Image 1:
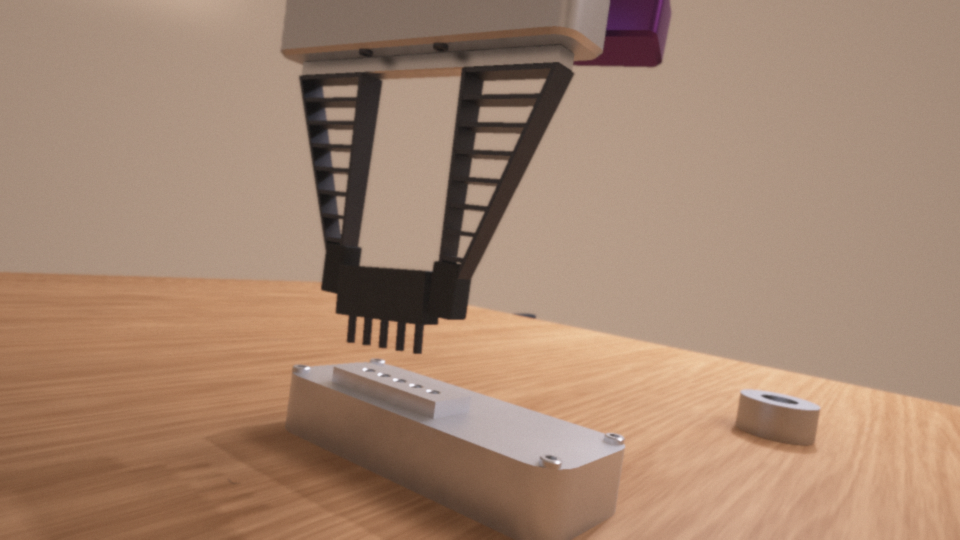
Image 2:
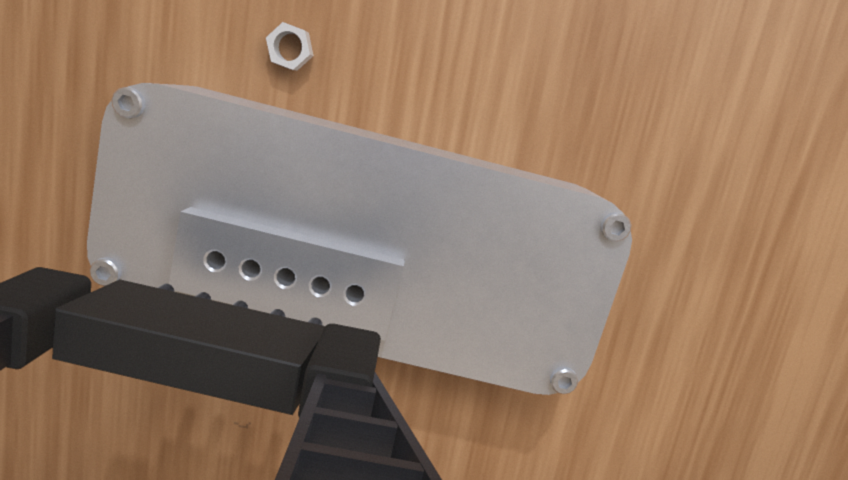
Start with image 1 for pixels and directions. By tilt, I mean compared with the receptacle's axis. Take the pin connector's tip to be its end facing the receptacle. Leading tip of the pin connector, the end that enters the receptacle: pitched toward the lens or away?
Toward the lens

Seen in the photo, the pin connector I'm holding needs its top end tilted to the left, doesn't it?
No

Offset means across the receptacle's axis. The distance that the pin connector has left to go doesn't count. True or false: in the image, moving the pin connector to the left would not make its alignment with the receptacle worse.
False
